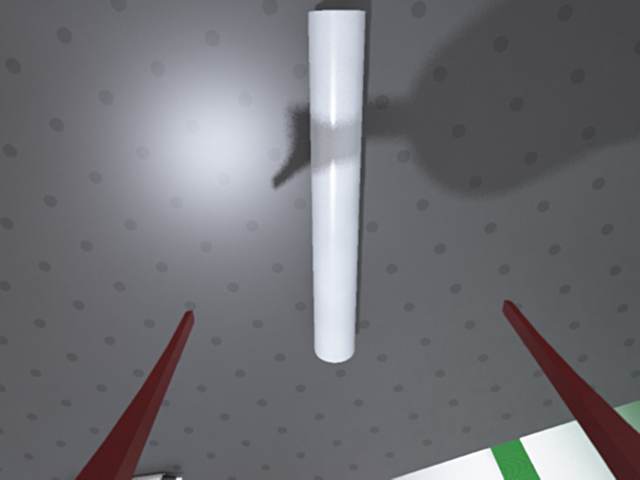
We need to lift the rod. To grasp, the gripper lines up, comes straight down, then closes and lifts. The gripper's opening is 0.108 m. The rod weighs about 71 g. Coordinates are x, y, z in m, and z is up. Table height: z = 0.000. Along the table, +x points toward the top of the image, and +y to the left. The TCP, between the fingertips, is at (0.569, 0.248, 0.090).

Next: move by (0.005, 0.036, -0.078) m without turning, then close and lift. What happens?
It's held firmly, and lifts cleanly.

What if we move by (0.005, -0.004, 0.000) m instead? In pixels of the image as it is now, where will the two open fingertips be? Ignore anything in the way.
(203, 302) and (516, 292)

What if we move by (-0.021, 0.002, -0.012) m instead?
(202, 340) and (474, 331)

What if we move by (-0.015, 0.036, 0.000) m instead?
(99, 351) and (396, 341)

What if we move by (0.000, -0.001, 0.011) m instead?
(187, 335) and (519, 324)

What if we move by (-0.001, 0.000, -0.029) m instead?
(212, 275) and (473, 267)
